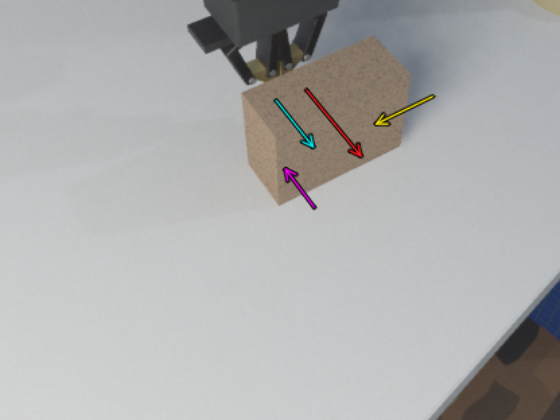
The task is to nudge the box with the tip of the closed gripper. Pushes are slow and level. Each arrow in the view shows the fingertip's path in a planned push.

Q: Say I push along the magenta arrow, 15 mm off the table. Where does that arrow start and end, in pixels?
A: From [314, 207] to [285, 169]

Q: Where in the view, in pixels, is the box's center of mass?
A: [326, 121]

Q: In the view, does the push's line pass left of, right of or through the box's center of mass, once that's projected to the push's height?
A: Left of it

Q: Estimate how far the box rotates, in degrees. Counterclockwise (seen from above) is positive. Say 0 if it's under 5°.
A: -19
